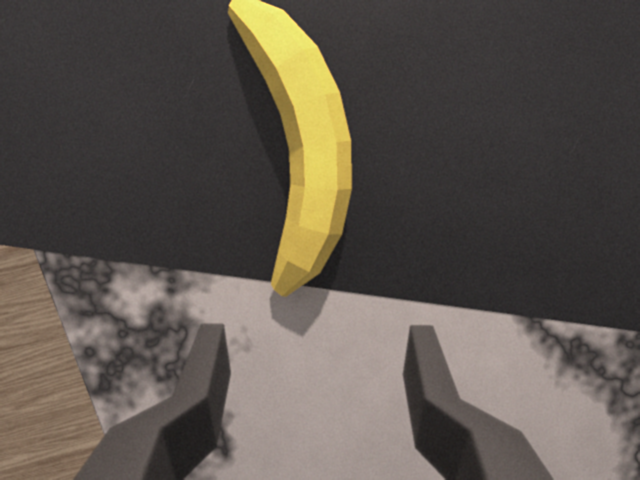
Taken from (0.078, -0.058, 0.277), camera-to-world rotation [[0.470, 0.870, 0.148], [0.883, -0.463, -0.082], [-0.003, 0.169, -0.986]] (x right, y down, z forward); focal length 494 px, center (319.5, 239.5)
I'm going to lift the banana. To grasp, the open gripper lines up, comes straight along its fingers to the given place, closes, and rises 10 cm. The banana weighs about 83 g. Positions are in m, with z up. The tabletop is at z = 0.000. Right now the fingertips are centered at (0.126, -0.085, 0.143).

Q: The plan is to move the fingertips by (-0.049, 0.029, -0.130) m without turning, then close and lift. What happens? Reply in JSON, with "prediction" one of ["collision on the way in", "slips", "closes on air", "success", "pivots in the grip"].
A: {"prediction": "success"}

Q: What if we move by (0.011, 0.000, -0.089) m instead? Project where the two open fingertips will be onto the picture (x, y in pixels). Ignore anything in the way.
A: (274, 294) and (383, 295)

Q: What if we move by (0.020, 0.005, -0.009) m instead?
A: (278, 386) and (443, 388)
